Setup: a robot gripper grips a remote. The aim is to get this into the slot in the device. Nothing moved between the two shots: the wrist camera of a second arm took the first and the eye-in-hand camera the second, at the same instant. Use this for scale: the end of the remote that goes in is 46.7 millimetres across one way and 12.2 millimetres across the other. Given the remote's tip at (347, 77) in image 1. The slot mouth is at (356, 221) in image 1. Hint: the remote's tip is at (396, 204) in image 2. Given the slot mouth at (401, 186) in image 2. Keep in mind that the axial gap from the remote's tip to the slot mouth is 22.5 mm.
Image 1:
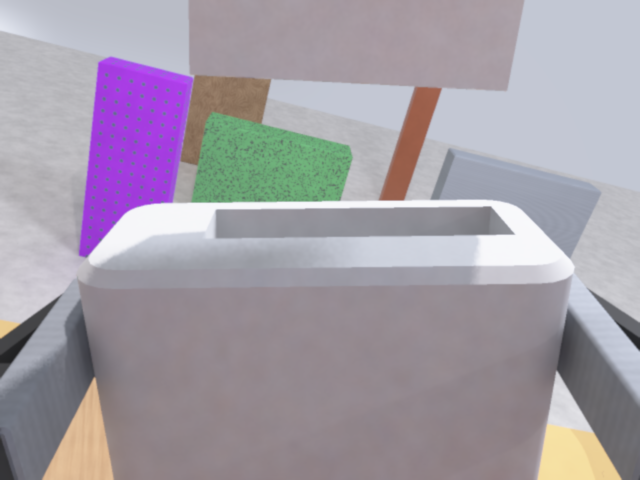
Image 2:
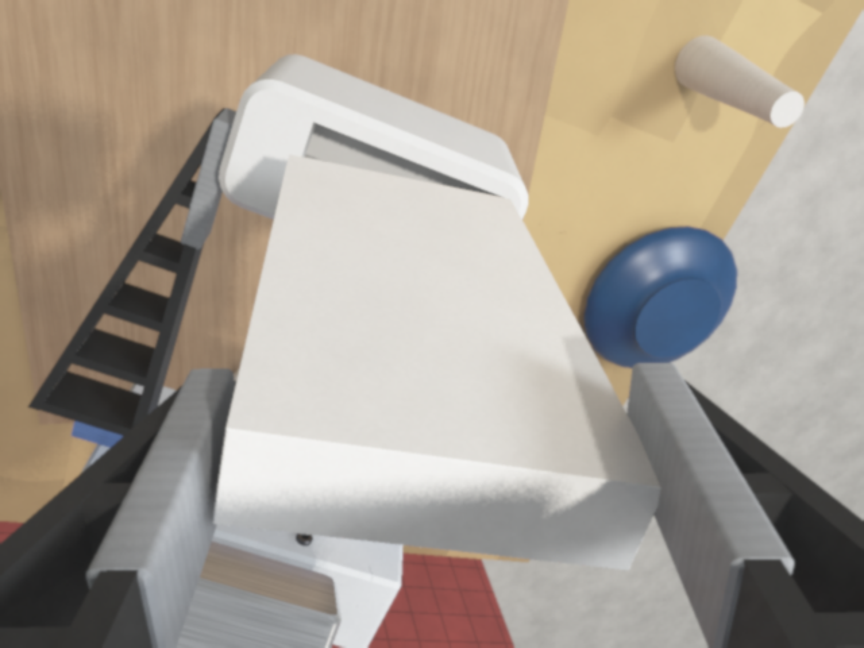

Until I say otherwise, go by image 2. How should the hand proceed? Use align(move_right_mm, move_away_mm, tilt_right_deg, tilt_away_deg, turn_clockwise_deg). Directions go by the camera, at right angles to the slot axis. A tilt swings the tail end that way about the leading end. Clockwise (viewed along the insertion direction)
align(0.8, 2.7, -4, -2, 9)
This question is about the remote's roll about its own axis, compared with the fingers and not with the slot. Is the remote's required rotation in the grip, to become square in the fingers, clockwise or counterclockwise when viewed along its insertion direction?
Counterclockwise
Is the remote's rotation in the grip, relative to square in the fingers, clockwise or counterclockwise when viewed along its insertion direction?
Clockwise
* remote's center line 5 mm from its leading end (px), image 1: (350, 43)
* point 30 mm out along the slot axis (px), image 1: (359, 26)
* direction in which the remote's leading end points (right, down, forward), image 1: [-0.07, 0.92, 0.38]
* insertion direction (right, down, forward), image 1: [0.01, 0.92, 0.38]
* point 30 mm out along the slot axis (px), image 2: (399, 229)
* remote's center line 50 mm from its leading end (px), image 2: (414, 314)
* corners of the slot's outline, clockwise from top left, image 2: (313, 121), (505, 197), (482, 247), (294, 175)
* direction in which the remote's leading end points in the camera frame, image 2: [-0.09, -0.47, 0.88]
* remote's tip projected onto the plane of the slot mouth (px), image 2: (398, 175)
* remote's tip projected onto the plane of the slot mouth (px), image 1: (345, 216)
